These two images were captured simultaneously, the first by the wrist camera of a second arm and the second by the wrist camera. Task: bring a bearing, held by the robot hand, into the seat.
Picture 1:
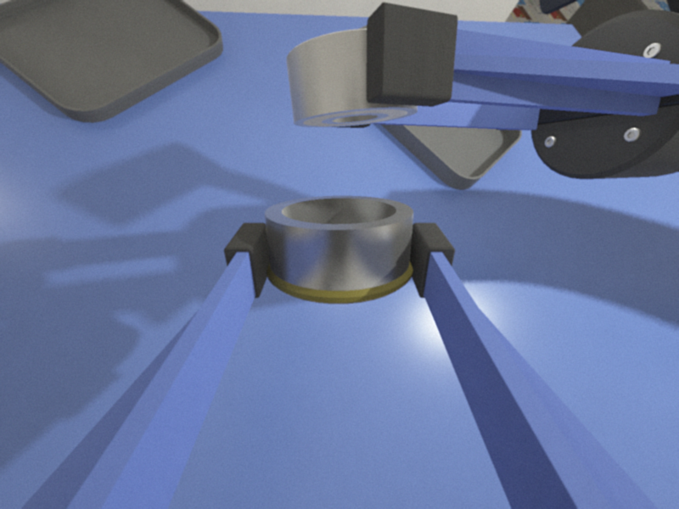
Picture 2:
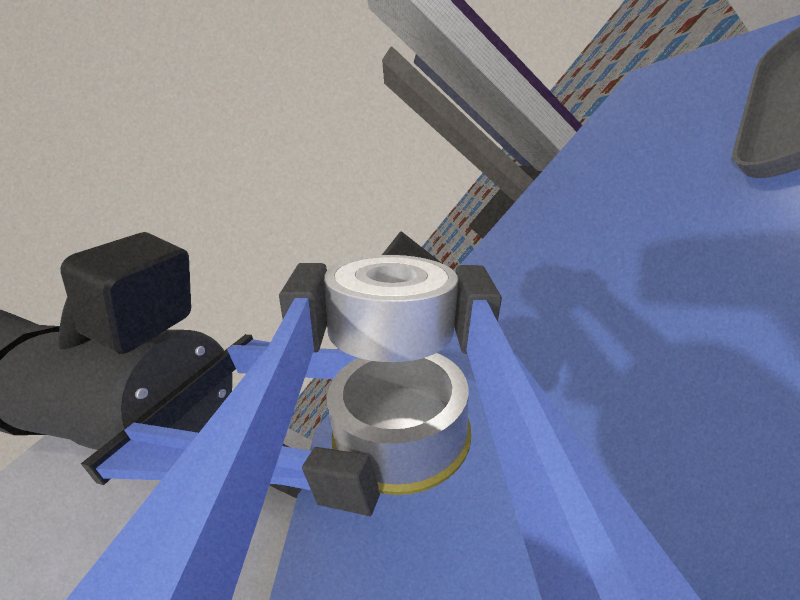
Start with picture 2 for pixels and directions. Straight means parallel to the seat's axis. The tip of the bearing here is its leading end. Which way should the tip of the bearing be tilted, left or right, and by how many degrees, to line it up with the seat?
Right, 5 degrees
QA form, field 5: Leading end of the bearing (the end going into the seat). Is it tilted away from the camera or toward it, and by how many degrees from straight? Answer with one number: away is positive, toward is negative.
-3°
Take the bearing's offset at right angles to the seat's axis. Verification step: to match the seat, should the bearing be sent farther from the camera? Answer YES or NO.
YES
